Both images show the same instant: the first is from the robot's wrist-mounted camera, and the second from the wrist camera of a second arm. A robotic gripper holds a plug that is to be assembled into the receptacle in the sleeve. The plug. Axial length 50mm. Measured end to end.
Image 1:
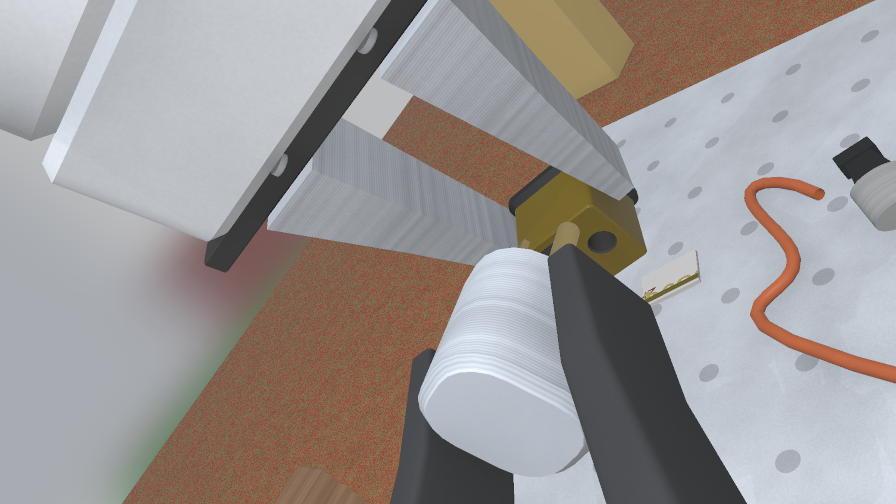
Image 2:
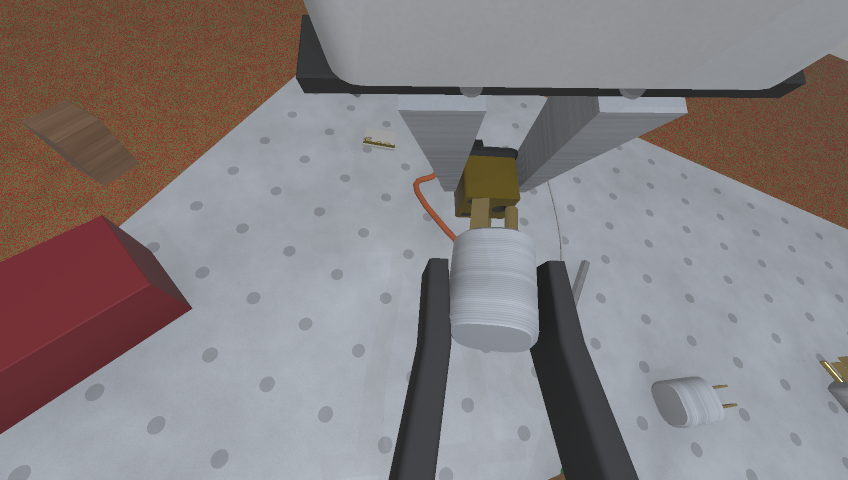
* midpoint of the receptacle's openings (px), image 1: (582, 256)
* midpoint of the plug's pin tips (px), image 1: (556, 246)
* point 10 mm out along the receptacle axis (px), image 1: (587, 286)
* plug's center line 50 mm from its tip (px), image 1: (502, 426)
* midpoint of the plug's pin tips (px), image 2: (495, 209)
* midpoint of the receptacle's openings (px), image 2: (486, 208)
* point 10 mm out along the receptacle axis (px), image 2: (488, 230)
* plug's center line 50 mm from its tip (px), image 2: (490, 339)
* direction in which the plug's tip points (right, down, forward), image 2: [0.16, -0.82, 0.54]
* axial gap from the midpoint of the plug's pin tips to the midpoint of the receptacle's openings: 5 mm
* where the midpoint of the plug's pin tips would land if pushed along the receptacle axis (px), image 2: (494, 198)
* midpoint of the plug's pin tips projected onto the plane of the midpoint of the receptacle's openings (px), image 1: (554, 233)
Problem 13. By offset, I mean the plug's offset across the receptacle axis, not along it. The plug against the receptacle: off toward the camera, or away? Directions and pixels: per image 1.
toward the camera
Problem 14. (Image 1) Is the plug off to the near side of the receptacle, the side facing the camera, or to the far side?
near
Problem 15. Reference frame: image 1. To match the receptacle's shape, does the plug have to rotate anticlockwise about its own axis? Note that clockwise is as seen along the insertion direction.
no
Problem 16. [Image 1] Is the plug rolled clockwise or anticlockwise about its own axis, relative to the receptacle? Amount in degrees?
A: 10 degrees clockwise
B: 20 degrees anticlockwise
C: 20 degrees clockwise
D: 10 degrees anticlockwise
B
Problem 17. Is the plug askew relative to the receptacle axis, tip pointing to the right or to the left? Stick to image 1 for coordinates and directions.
right
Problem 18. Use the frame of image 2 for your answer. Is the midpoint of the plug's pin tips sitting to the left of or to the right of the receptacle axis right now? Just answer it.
right
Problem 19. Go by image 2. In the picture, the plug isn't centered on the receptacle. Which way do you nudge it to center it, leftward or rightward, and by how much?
Leftward, 4 mm
